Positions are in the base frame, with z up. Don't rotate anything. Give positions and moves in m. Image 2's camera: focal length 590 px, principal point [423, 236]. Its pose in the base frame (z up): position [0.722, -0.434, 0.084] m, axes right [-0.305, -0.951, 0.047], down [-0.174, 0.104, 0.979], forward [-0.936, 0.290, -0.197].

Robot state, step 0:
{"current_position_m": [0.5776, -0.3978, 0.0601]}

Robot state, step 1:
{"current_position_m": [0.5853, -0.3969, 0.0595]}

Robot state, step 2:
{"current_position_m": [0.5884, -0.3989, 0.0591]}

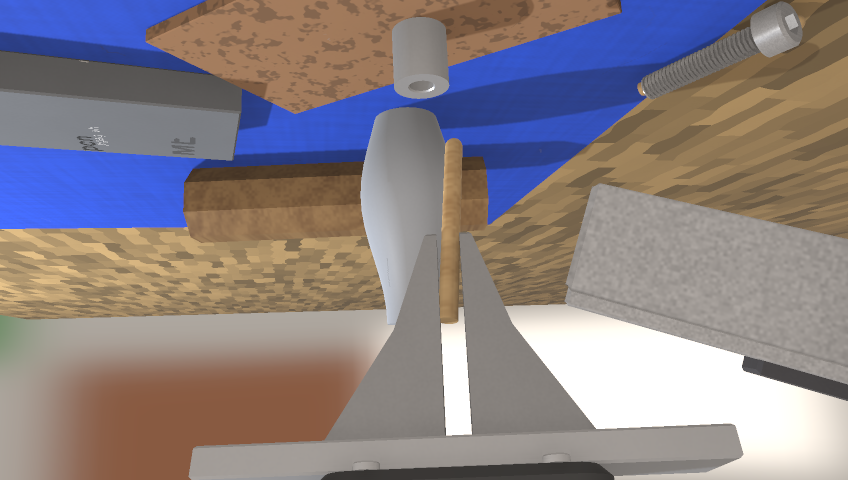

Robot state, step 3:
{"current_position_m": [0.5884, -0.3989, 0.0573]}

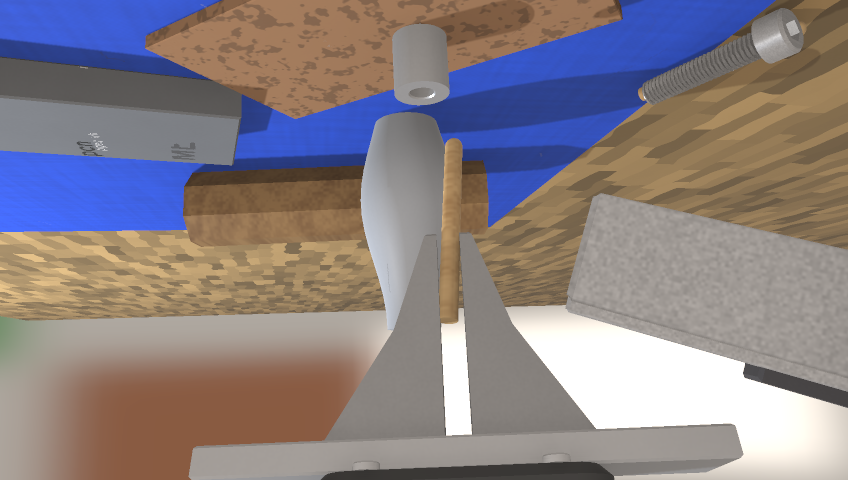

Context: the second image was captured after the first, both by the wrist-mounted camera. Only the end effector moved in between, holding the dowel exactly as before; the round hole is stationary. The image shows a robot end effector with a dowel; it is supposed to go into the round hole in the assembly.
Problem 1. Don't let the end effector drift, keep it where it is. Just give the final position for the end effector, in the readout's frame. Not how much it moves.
[0.5884, -0.3989, 0.0573]
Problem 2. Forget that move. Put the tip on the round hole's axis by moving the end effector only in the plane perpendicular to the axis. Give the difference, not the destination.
[0.0087, 0.0055, 0.0000]
